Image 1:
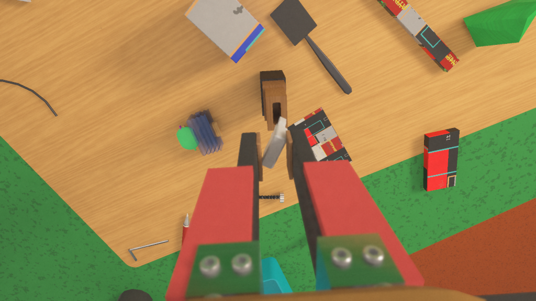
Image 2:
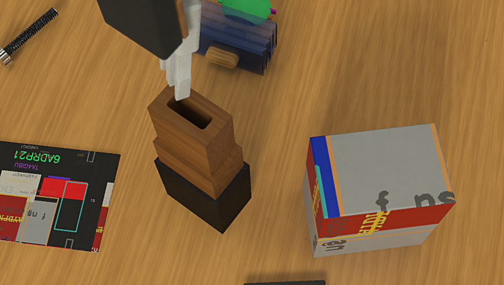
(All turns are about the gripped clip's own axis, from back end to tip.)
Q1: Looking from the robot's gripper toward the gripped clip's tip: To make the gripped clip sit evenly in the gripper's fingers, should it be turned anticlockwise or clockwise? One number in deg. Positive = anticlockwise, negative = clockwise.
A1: 27.6
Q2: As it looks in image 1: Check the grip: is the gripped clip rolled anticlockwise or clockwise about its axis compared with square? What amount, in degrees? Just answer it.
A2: clockwise, 27.6°
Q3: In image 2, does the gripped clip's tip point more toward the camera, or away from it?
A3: away
